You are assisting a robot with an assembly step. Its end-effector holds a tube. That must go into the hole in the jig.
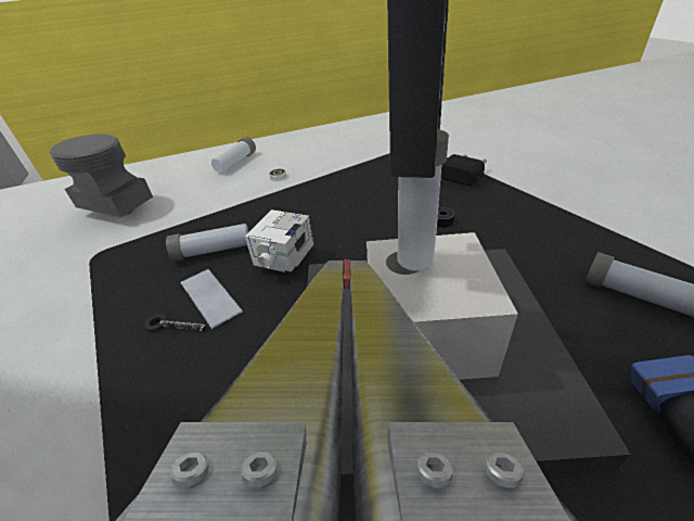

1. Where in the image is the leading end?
[415, 261]

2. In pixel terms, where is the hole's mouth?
[404, 262]

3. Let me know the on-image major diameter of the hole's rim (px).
38

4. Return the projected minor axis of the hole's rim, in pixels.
24

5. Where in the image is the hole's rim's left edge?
[385, 261]

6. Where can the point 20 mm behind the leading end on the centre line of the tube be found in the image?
[417, 222]

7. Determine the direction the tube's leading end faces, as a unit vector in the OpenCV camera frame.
[0.07, 0.81, 0.58]

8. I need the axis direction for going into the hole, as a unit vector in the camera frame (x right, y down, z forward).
[0.08, 0.78, 0.63]

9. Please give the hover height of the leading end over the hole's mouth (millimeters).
1.8

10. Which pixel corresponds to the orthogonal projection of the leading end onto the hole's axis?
[404, 259]

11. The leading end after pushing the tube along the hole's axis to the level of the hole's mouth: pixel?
[415, 264]

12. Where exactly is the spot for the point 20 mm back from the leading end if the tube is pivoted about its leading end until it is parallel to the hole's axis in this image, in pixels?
[417, 223]

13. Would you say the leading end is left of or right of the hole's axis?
right

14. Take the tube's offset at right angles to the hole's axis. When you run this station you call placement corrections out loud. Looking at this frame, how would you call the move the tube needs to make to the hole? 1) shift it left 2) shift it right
1

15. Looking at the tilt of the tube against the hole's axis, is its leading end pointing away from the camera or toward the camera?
toward

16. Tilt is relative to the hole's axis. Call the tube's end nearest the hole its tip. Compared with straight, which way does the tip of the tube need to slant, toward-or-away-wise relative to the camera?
Away from the camera
